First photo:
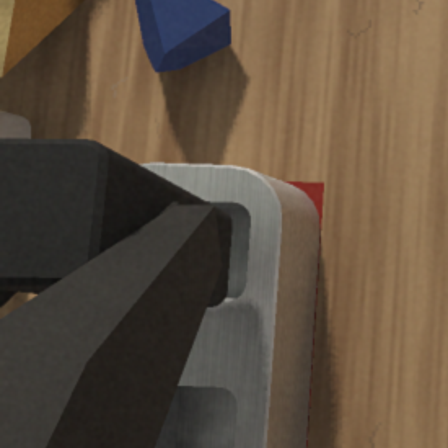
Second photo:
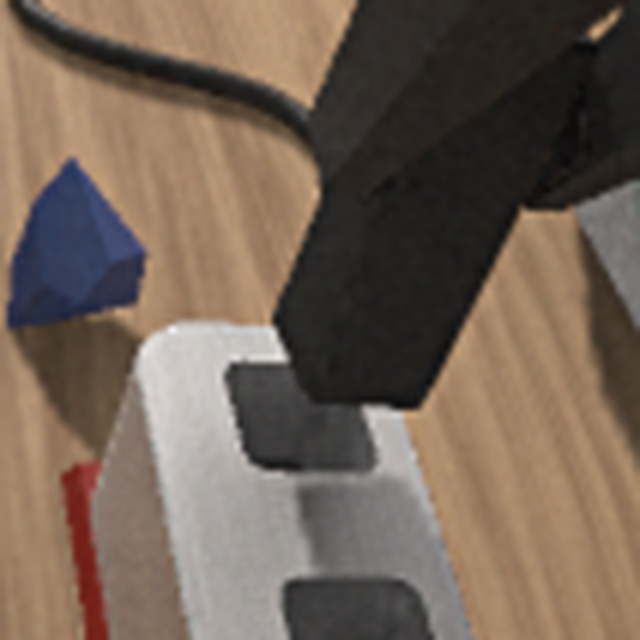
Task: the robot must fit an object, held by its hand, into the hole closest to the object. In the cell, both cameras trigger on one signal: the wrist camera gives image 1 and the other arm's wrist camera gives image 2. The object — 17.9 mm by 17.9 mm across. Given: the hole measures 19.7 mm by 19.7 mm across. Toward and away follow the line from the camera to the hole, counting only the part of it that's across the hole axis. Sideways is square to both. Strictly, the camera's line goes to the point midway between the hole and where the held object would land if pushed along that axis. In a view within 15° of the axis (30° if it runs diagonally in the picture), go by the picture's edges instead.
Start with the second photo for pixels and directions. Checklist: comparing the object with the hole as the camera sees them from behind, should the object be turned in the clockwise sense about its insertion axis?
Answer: Yes
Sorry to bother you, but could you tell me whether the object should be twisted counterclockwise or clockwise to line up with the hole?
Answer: Clockwise
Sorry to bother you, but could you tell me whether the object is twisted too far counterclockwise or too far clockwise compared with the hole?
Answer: Counterclockwise
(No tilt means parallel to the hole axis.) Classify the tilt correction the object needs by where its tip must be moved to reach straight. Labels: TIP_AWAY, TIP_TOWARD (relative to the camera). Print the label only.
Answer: TIP_AWAY
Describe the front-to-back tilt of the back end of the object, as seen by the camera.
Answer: Leaning away from the camera
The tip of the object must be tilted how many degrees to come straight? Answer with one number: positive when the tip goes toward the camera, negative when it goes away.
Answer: -6°
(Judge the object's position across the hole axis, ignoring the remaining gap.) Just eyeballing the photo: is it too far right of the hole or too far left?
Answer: It's too far right.
